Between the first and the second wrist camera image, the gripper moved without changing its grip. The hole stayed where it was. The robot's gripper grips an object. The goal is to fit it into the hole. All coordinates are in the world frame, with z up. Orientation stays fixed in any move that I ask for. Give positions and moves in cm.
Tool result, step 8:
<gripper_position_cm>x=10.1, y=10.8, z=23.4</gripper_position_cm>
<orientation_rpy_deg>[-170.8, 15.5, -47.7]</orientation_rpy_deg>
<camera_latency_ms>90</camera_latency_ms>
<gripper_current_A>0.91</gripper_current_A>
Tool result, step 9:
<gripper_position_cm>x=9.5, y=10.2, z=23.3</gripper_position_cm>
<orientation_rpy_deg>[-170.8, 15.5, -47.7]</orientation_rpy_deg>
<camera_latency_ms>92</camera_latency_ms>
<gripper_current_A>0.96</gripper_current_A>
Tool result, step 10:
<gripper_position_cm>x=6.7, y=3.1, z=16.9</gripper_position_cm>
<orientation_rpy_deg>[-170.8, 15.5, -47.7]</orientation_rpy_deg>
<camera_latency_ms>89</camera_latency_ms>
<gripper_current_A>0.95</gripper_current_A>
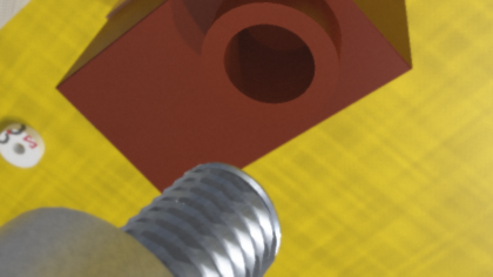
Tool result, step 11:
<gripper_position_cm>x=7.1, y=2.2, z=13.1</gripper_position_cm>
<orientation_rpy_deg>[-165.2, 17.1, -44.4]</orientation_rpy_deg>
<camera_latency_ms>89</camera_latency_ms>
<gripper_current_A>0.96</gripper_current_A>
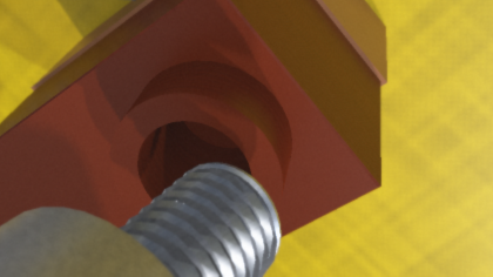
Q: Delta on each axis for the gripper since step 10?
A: x=0.4, y=-0.9, z=-3.8
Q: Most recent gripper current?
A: 0.96 A
